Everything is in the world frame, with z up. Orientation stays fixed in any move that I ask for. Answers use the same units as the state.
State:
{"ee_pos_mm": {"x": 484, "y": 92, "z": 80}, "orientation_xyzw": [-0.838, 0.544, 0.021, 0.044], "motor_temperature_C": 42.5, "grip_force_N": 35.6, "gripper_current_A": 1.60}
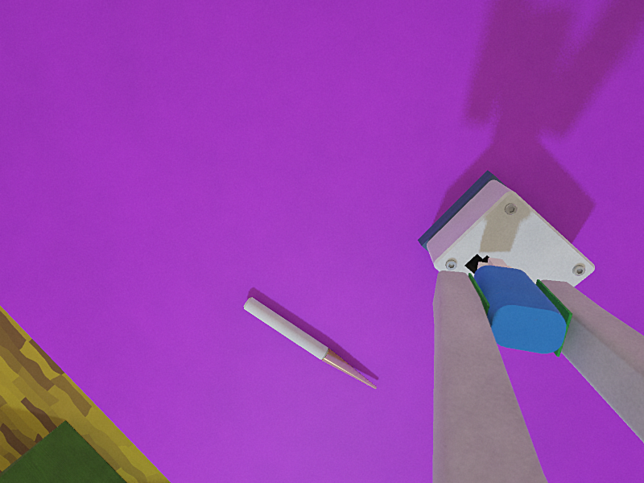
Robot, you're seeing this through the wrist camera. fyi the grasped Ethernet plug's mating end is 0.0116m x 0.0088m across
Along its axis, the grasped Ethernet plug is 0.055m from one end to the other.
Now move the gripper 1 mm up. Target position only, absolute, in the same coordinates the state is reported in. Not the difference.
{"x": 484, "y": 92, "z": 81}

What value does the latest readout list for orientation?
[-0.838, 0.544, 0.021, 0.044]
